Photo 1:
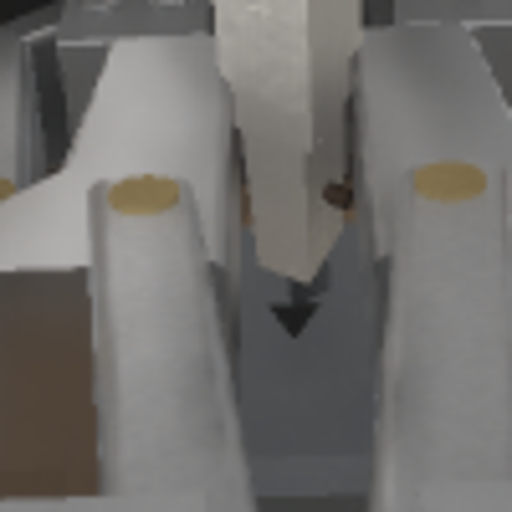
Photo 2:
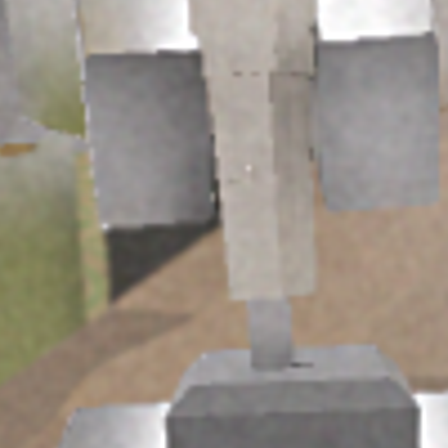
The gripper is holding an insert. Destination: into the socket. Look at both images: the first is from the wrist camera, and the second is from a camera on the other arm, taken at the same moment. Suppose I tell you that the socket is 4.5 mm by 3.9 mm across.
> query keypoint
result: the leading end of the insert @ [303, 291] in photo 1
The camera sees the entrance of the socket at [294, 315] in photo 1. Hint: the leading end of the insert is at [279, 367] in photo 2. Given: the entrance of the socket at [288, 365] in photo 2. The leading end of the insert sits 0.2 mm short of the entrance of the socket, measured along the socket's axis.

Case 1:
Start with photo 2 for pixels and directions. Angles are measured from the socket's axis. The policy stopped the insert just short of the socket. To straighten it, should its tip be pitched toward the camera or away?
Its tip should be pitched away from the camera.

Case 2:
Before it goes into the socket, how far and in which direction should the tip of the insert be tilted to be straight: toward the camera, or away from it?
3° away from the camera

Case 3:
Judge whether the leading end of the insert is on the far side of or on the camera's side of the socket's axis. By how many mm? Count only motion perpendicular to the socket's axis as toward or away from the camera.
Camera's side, 2.5 mm

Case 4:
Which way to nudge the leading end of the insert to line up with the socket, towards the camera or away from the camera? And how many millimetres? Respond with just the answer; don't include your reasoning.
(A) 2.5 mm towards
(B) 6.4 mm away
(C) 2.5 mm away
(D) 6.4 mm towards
C

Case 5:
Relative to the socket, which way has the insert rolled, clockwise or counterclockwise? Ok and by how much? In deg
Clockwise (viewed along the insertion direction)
Can't tell exactly from this view: probably between 38° clockwise and 4° clockwise. A closer look or another angle would help.

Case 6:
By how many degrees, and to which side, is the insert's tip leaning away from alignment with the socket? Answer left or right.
2 degrees, right

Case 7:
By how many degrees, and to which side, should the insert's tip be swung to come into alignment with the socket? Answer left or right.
2 degrees, left
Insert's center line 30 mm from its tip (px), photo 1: [291, 42]
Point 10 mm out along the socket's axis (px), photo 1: [286, 235]
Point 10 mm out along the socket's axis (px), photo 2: [283, 248]
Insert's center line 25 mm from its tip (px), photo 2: [258, 65]
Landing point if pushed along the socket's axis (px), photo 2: [279, 369]
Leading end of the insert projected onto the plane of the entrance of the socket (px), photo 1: [303, 292]
